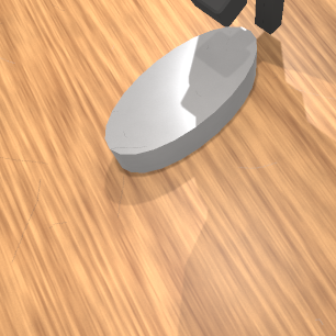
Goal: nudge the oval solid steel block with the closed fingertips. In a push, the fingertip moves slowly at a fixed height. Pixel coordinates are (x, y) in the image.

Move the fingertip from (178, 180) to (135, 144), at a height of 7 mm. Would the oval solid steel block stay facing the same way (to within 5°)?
No
